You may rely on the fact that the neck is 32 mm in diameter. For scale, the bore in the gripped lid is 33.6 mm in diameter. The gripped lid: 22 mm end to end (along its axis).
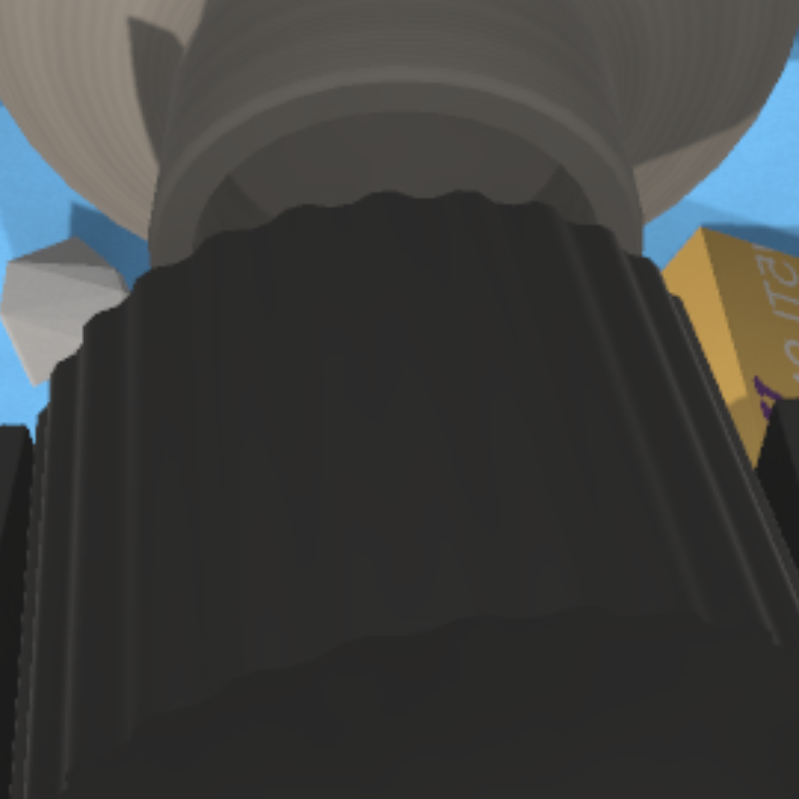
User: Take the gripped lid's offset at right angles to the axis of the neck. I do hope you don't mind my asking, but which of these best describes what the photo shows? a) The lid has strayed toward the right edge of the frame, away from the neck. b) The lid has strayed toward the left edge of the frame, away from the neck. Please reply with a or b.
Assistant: b

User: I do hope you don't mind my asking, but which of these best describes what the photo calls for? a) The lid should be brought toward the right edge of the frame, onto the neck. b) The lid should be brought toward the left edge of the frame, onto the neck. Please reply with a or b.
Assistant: a

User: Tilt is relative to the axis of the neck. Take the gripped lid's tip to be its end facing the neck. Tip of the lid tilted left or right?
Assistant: Left

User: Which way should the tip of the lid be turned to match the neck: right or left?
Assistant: Right
